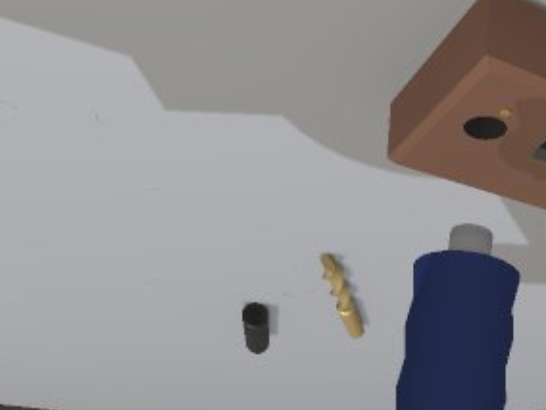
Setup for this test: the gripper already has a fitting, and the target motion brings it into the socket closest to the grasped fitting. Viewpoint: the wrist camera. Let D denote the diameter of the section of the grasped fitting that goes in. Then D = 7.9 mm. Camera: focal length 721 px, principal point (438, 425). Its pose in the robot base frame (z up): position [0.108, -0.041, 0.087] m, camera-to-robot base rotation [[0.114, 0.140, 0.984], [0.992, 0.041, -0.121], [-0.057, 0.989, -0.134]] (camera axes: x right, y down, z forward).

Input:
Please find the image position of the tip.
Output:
(471, 232)
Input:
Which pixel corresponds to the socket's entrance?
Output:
(485, 128)
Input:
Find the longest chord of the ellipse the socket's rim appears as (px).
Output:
43
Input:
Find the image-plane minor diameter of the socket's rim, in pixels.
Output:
24
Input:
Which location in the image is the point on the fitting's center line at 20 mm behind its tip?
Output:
(458, 337)
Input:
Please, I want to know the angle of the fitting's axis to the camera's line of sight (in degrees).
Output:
65
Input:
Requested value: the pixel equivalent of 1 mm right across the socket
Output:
5.4
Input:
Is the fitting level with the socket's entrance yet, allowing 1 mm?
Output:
No
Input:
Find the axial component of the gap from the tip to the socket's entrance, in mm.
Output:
20
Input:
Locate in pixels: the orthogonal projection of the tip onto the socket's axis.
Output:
(479, 231)
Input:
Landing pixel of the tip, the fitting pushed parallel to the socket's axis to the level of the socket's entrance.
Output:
(477, 130)
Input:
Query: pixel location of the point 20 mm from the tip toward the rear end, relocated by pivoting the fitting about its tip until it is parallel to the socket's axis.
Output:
(466, 338)
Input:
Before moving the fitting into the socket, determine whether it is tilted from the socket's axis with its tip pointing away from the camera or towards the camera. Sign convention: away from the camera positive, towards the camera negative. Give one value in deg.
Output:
2
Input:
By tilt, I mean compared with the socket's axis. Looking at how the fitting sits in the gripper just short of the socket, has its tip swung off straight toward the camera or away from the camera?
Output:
Its tip has swung 2° away from the camera.
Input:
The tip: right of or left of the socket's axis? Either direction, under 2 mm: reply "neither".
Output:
neither
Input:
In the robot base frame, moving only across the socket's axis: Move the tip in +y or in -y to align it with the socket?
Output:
+y
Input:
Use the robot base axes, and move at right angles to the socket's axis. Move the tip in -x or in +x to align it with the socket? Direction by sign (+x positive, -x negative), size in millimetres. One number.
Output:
-1
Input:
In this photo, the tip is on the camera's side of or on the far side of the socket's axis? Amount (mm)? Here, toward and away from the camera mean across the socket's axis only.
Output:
1 mm to the far side
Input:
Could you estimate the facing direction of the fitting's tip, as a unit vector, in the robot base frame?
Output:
[0.04, 0.07, -1.00]
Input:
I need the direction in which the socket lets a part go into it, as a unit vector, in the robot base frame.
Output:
[0.00, 0.00, -1.00]
